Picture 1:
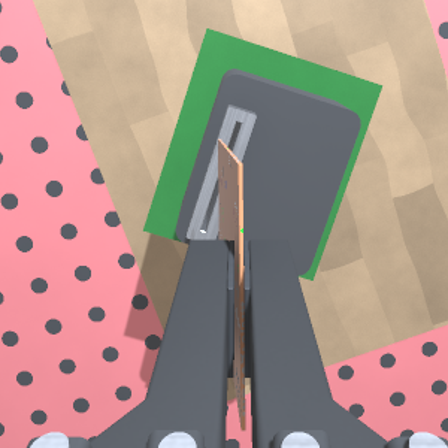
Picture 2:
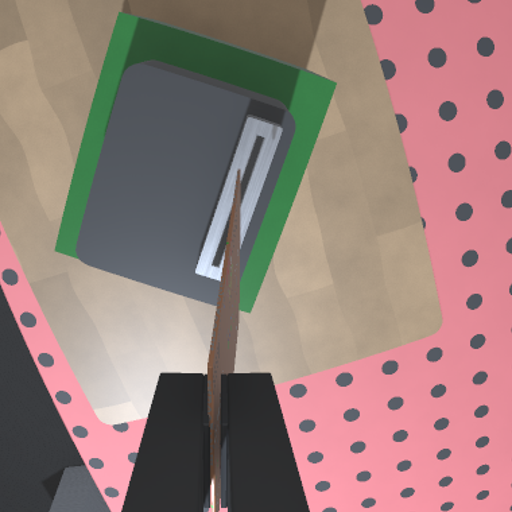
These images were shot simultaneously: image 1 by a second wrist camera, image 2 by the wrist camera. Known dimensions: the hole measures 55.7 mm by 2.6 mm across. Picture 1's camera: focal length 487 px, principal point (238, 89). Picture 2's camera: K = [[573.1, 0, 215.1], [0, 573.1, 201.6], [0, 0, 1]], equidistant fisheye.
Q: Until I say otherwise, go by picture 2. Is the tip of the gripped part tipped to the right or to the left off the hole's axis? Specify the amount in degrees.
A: right, 4 degrees
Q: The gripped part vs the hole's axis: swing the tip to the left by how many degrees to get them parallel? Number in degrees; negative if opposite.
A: 4
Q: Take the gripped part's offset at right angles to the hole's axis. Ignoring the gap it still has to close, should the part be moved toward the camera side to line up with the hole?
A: Yes
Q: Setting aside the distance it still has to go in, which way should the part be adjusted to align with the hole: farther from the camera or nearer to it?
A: Nearer
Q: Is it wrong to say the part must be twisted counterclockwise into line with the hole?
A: Yes
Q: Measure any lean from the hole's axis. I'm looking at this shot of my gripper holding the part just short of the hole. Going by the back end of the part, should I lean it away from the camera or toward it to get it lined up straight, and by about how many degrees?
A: Toward the camera, 9°
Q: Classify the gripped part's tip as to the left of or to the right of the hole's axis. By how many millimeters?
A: right, 0.2 mm
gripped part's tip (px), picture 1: (219, 209)
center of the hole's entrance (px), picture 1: (220, 177)
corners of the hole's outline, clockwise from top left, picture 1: (236, 121), (241, 123), (205, 231), (200, 230)
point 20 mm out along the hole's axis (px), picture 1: (220, 190)
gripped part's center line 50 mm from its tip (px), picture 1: (229, 246)
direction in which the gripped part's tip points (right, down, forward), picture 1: [-0.09, 0.04, 1.00]
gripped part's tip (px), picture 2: (238, 249)
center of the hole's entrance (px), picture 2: (237, 203)
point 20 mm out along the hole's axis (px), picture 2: (237, 219)
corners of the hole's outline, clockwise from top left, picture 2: (257, 135), (264, 137), (218, 266), (212, 264)
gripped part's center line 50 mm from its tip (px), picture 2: (226, 352)
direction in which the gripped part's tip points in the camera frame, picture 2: [0.09, -0.42, 0.90]
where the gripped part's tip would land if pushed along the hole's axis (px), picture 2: (238, 206)
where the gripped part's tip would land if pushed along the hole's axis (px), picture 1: (220, 174)
